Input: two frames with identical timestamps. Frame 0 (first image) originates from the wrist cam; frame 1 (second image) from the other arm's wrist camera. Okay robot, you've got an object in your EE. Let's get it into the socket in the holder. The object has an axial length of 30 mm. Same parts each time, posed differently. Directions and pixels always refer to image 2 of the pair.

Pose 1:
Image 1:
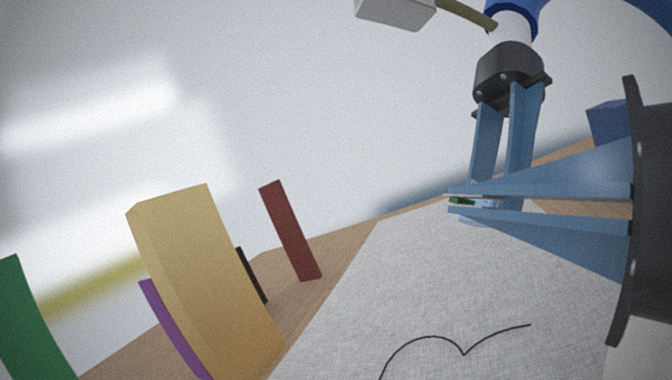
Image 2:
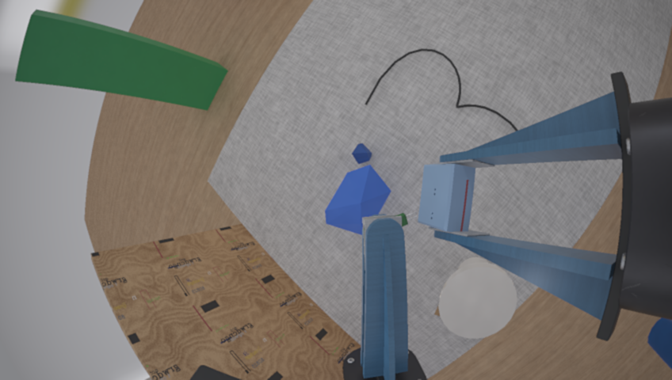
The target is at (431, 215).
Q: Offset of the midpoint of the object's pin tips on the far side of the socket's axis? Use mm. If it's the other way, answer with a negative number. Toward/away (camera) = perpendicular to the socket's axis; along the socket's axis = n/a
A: 3.3
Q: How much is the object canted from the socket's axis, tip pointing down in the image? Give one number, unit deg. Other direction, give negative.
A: -25.0
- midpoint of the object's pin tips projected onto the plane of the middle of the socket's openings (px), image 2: (428, 214)

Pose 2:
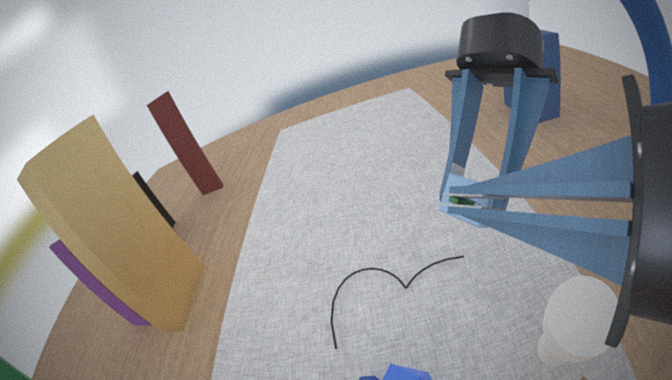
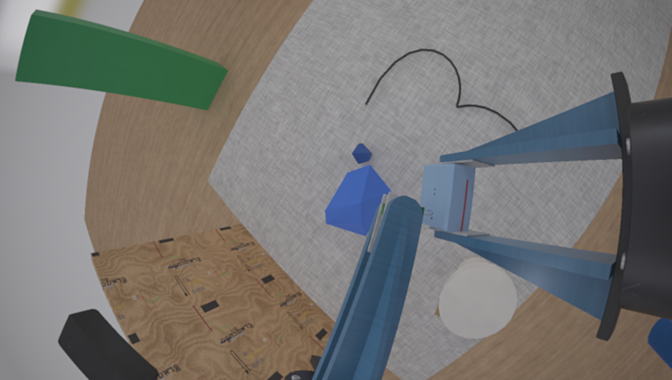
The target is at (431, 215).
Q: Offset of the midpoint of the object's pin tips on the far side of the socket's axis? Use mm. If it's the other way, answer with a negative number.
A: -0.2
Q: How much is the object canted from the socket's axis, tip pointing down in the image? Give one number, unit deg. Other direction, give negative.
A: -0.2
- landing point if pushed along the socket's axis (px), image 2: (432, 212)

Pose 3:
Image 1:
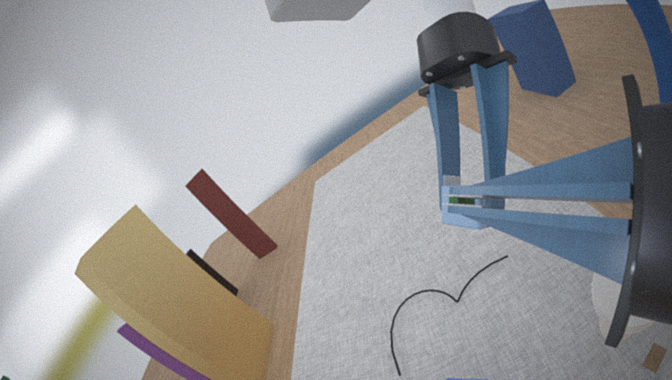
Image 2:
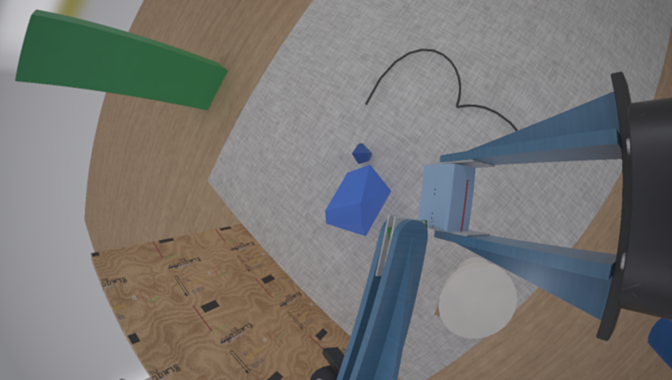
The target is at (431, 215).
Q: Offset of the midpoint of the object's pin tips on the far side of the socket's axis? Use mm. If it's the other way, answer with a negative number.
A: -2.7
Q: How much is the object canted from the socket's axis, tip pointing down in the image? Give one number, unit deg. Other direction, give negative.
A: -12.0
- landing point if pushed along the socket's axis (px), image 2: (434, 223)
